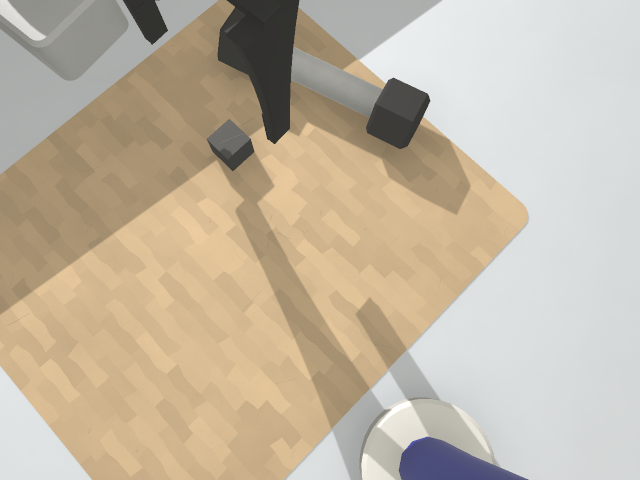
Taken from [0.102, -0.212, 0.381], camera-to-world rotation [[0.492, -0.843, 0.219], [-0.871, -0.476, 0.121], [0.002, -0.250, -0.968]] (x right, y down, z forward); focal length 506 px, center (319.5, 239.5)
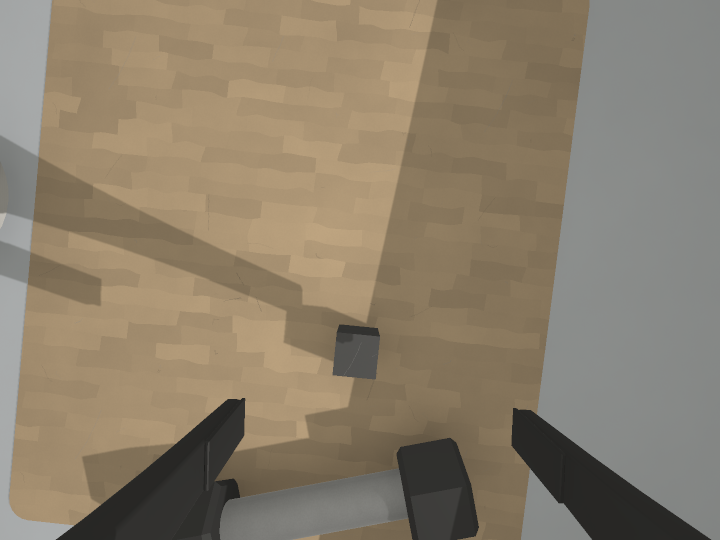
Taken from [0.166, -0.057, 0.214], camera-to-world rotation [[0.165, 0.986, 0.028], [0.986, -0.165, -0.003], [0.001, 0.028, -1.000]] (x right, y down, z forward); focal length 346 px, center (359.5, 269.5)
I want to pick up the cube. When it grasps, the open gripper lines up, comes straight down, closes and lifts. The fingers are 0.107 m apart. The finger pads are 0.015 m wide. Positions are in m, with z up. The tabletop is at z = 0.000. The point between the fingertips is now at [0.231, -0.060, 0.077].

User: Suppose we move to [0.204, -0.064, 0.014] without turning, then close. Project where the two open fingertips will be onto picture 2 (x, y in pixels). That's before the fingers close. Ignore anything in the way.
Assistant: [266, 322] and [450, 329]

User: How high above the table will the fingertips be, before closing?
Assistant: 0.014 m

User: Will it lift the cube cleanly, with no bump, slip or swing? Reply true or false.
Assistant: true

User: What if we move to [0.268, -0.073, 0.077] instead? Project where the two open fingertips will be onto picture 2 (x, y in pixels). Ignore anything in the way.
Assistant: [227, 511] and [492, 521]

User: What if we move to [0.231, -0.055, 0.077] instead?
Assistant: [256, 414] and [522, 424]

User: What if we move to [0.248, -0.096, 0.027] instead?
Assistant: [215, 416] and [411, 424]

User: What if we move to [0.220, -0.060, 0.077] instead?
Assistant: [240, 388] and [507, 398]
